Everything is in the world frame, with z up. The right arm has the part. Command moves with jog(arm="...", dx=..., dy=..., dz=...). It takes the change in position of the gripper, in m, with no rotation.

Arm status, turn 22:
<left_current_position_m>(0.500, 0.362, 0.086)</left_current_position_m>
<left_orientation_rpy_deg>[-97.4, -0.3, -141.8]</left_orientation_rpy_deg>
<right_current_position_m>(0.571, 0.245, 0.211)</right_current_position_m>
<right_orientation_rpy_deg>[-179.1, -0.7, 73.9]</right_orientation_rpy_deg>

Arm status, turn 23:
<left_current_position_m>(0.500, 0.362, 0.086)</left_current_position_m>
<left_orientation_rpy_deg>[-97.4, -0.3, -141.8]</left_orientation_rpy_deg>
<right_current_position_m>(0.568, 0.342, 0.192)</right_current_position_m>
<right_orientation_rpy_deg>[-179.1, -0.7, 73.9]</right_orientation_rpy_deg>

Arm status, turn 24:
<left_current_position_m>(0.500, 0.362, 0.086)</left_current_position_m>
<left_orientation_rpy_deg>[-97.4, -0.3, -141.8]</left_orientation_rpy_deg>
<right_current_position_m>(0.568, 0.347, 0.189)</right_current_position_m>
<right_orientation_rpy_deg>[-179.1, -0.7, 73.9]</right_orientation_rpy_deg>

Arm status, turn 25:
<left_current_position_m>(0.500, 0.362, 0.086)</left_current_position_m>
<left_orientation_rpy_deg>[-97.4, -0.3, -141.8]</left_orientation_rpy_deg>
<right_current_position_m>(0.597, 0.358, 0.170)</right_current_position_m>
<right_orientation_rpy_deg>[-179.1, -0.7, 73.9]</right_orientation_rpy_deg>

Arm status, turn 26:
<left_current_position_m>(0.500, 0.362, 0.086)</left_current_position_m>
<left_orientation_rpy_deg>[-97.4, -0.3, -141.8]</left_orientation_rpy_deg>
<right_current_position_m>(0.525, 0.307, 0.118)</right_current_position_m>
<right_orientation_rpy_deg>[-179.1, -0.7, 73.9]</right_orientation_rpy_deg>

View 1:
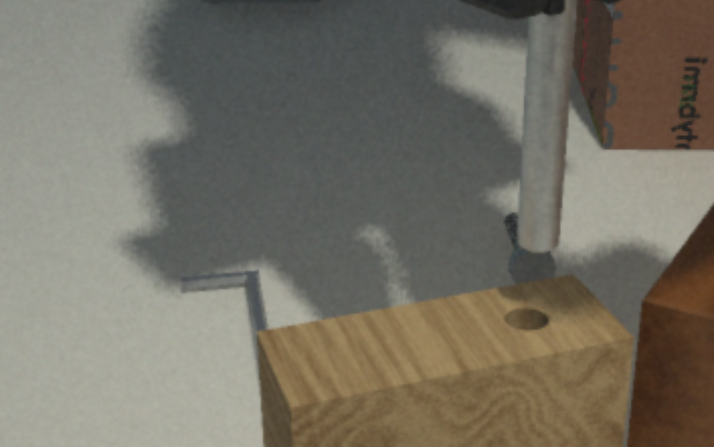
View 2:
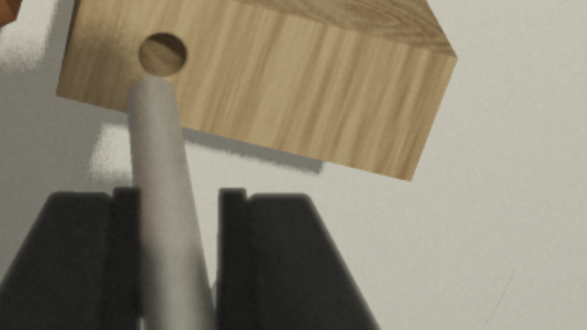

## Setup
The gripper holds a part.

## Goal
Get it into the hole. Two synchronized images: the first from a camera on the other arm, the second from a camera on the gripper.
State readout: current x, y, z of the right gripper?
(0.525, 0.307, 0.118)

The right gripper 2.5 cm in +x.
jog(arm="right", dx=0.025, dy=0.000, dz=0.000)
